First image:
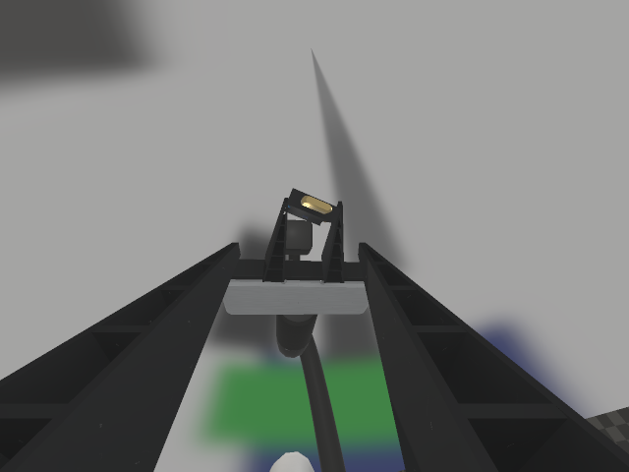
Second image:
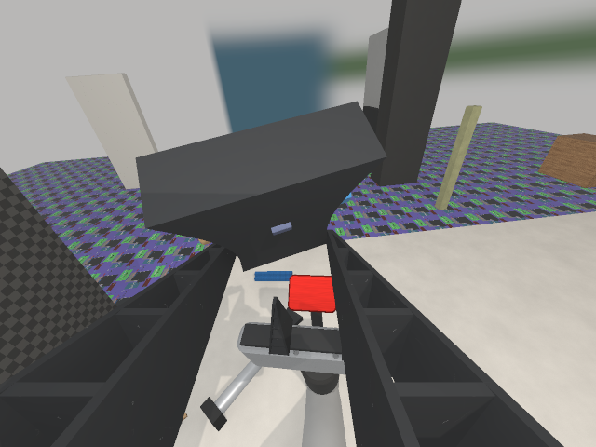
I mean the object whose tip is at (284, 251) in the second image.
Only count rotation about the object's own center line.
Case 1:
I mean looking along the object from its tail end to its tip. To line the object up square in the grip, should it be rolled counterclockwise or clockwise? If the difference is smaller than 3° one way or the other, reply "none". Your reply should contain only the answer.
clockwise
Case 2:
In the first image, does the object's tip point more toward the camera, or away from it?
toward
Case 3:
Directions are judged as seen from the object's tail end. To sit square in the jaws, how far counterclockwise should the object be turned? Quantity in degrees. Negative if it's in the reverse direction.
-19.1
